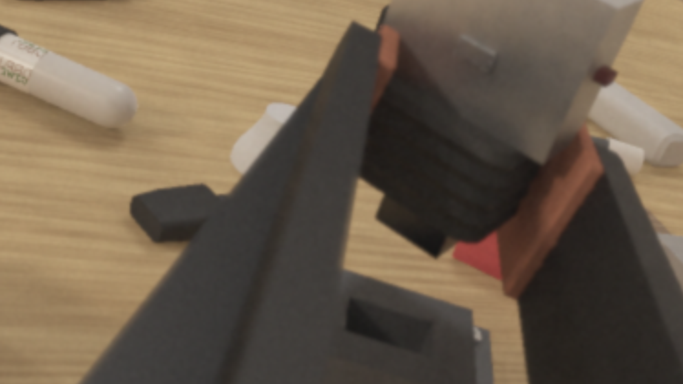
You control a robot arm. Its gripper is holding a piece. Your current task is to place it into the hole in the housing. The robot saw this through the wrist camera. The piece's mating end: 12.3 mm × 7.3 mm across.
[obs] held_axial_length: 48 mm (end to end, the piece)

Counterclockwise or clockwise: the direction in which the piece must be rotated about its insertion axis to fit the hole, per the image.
counterclockwise
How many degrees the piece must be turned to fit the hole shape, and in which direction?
29° counterclockwise
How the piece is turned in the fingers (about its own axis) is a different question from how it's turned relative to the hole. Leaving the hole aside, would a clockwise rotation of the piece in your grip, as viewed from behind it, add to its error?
Yes
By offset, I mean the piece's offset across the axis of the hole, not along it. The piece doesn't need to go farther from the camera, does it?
No, it doesn't.
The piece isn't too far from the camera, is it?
Yes, it is.
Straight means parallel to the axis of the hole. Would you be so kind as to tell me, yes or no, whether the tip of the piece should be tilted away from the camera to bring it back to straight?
No
